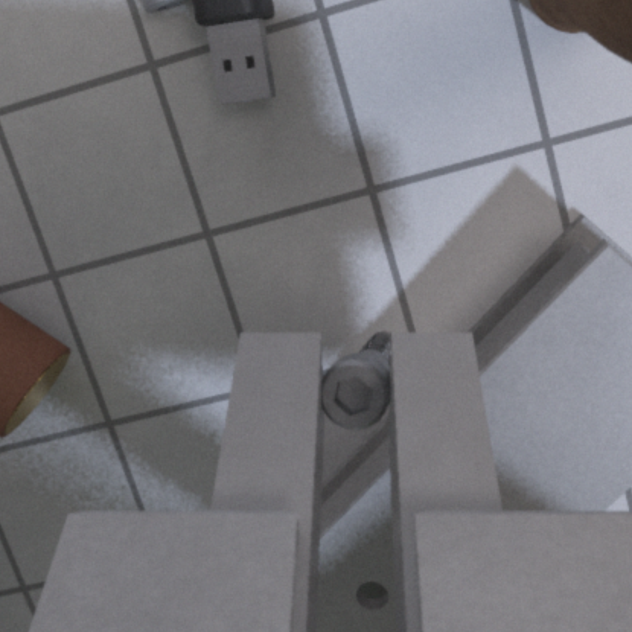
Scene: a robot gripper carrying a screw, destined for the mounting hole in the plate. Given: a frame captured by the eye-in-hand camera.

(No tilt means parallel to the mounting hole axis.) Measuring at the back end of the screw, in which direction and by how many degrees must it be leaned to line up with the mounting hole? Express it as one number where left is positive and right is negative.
-4°
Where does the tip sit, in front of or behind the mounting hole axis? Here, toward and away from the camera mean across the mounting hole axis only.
in front
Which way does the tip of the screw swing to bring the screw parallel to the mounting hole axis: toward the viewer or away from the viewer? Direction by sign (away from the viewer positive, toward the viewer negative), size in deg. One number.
-10
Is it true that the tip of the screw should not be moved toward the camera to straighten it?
No
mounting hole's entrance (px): (372, 596)
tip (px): (384, 347)
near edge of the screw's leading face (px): (386, 331)
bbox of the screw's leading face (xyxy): [367, 331, 400, 364]
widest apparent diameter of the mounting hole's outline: 33 px
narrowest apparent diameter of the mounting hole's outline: 28 px
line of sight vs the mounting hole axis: 37°
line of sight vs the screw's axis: 12°
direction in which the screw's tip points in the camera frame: [0.14, -0.06, 0.99]
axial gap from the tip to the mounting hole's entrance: 1.6 mm
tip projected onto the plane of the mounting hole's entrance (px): (384, 343)
